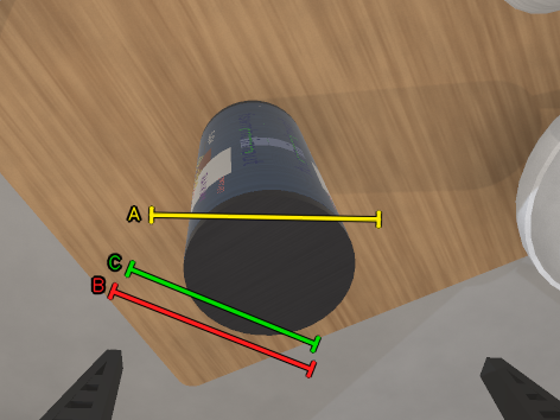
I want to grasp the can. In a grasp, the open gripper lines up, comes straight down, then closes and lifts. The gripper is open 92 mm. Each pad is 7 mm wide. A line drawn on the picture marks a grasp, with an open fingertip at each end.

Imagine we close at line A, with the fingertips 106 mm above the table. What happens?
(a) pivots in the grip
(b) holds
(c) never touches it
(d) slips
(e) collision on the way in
b
